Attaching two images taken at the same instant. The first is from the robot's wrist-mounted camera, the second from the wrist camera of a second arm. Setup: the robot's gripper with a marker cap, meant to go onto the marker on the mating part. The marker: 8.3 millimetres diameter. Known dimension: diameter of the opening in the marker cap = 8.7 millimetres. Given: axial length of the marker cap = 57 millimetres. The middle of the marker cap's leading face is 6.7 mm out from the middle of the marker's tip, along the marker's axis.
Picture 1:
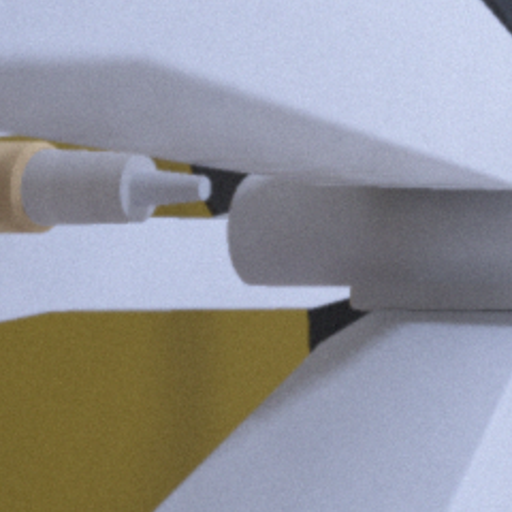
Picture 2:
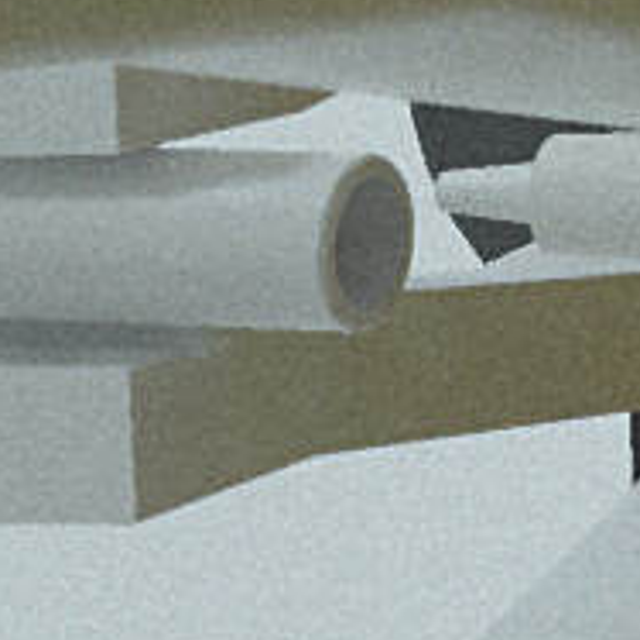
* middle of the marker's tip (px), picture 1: (204, 188)
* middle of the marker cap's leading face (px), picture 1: (252, 229)
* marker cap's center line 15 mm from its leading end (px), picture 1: (392, 229)
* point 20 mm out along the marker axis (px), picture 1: (385, 189)
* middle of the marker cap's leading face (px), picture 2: (371, 242)
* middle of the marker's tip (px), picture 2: (444, 191)
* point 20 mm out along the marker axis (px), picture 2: (152, 184)
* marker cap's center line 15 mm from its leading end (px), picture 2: (155, 234)
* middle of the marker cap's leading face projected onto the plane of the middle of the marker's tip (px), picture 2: (468, 244)
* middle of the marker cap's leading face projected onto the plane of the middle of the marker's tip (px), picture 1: (192, 229)
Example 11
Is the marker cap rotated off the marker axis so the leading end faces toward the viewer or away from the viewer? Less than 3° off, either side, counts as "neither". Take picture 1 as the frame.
neither
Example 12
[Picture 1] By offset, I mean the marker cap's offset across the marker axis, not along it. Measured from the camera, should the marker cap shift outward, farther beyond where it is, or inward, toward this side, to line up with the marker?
Outward
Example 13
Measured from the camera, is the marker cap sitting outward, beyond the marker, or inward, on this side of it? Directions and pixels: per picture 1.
Inward
